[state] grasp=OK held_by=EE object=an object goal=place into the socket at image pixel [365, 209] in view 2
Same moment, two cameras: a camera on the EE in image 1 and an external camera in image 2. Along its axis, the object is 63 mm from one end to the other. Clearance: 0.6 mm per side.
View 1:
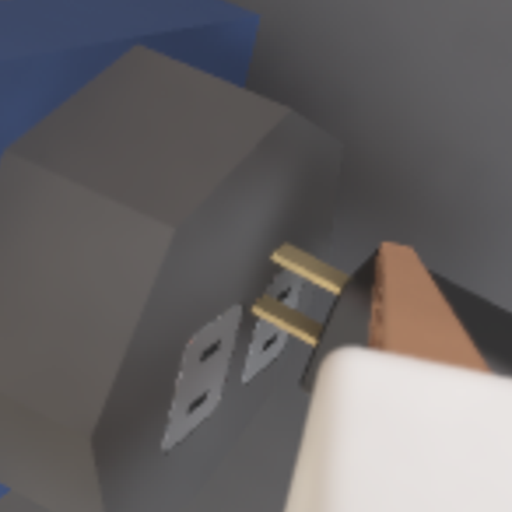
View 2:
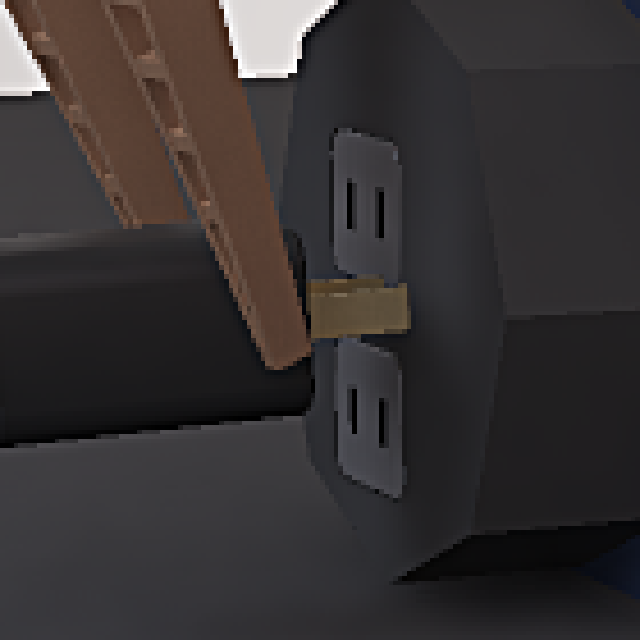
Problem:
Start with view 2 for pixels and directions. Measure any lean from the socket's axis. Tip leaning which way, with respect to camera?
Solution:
Toward the camera.
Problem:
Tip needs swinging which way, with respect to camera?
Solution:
Away from the camera.
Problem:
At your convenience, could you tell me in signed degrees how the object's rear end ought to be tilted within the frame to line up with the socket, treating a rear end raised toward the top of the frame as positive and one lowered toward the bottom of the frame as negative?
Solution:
+2°
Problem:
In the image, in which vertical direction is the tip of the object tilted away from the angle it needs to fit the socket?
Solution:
Up
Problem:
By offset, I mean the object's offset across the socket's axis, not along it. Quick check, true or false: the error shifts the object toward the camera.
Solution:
True
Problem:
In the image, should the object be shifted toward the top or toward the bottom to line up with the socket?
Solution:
Toward the top
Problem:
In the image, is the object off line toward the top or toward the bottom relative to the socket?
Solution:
Toward the bottom
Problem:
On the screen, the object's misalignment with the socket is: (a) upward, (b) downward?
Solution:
(b) downward
